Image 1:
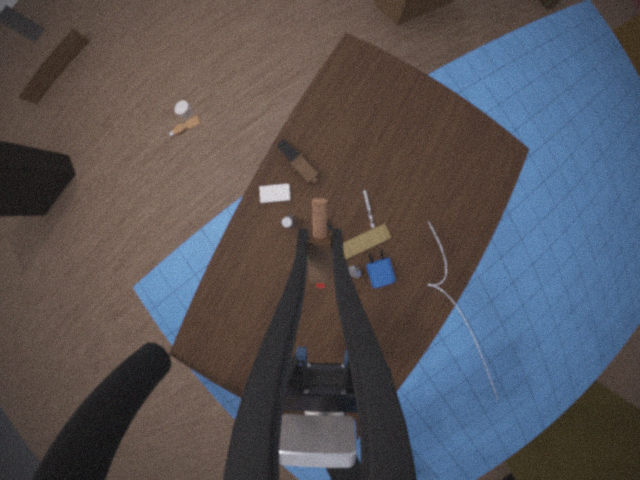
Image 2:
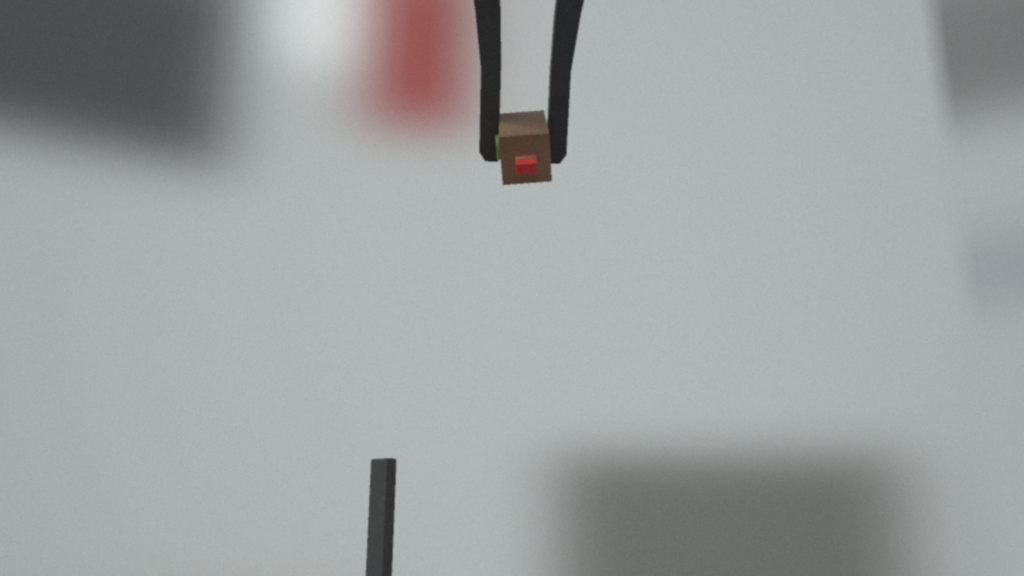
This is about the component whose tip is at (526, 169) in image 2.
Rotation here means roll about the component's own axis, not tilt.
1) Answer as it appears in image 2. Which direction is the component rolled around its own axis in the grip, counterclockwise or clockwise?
counterclockwise

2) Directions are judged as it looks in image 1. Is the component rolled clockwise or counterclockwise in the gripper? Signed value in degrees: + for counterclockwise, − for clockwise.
-6.3
